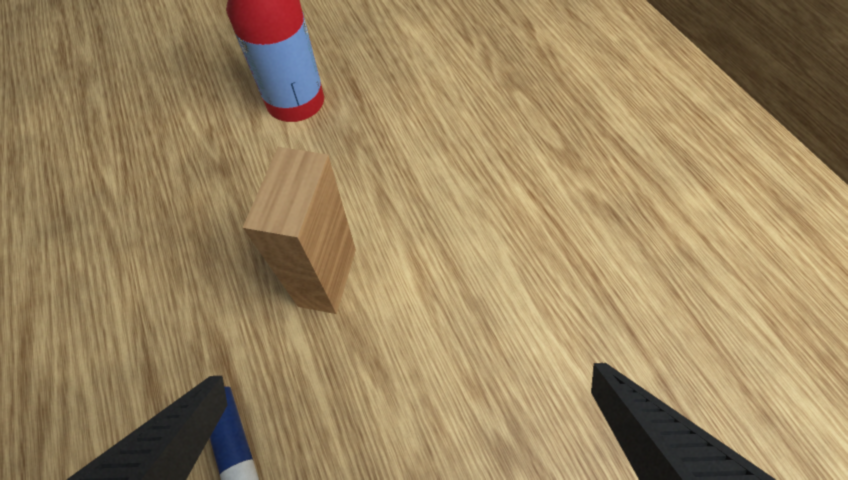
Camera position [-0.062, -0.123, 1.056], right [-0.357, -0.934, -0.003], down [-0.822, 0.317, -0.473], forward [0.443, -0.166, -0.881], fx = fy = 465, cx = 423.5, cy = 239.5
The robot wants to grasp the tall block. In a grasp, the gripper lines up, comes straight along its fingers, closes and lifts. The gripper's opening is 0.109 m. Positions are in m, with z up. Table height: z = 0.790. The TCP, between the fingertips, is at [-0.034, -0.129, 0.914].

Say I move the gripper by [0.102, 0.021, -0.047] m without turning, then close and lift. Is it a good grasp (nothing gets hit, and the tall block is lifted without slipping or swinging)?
Yes
